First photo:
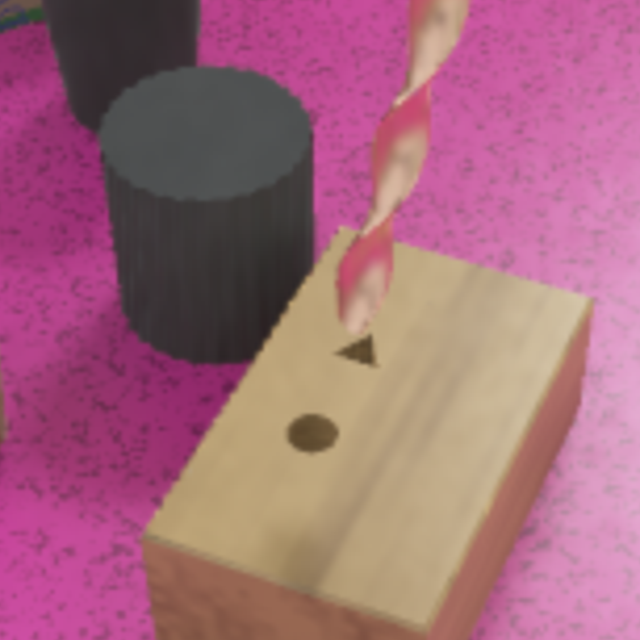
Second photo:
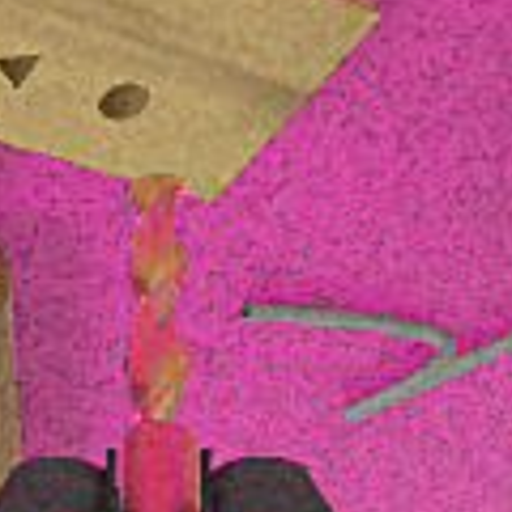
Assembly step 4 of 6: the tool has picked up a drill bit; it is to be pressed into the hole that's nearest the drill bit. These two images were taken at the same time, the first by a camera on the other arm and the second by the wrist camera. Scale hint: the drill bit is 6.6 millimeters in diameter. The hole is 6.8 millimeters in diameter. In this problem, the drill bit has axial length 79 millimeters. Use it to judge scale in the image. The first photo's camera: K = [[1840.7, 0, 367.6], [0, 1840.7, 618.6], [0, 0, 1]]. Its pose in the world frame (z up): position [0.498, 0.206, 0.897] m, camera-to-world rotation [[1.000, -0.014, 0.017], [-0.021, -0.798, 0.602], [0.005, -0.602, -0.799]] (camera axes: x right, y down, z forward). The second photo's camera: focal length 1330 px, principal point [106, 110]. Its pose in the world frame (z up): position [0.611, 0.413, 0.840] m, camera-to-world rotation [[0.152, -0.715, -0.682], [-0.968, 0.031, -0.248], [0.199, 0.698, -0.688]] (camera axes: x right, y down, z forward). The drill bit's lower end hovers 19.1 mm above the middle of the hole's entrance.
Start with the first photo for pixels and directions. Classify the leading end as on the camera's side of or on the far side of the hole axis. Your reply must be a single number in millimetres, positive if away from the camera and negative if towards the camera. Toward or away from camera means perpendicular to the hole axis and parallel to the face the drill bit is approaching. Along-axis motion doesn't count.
0.8
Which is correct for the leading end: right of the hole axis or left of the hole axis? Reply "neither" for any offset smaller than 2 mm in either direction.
right
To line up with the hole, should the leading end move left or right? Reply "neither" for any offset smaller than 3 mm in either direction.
left
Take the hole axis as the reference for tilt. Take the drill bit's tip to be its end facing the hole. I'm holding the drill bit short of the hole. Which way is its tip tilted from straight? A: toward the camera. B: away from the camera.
A
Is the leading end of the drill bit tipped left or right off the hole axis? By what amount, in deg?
15° left
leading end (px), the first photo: [350, 320]
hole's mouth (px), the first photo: [312, 433]
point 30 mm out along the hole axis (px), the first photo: [307, 257]
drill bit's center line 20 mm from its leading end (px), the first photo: [393, 169]
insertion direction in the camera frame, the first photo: [0.00, 0.60, 0.80]
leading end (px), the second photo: [158, 184]
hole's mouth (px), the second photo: [124, 102]
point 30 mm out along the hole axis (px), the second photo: [179, 283]
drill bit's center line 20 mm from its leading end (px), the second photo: [158, 285]
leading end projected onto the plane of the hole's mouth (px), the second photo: [124, 73]
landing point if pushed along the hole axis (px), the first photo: [351, 428]
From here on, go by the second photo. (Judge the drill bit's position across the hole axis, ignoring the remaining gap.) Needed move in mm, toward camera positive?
-5.0 mm
